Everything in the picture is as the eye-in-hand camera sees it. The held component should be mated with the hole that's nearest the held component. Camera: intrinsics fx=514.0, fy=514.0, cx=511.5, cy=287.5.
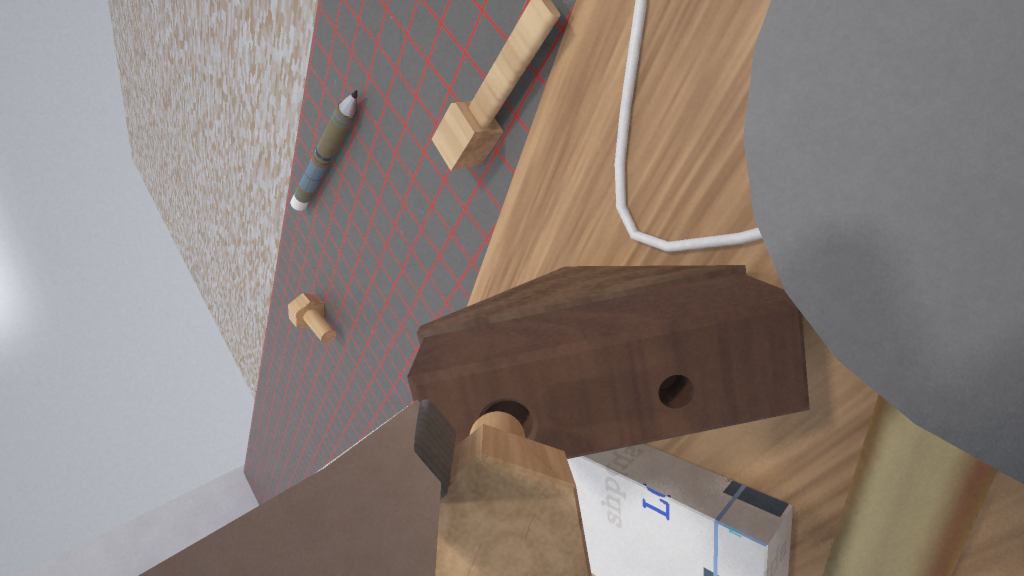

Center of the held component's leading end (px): [497, 438]
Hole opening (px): [507, 426]
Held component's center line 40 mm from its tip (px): [499, 548]
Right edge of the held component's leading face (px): [524, 437]
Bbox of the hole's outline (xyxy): [481, 402, 533, 449]
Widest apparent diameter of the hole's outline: 52 px
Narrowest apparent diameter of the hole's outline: 47 px
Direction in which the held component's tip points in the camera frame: [-0.04, -0.08, 1.00]
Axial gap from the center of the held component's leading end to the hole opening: 14 mm
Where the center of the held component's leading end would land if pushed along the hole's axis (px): [496, 409]
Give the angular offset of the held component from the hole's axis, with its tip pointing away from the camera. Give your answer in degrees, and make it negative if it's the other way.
8
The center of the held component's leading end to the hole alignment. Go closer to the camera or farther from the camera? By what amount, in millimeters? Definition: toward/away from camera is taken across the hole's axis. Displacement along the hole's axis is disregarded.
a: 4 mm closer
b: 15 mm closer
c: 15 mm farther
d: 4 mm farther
d
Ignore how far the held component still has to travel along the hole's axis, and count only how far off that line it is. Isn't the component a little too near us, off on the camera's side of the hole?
Yes
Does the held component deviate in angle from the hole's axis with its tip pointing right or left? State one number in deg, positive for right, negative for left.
0
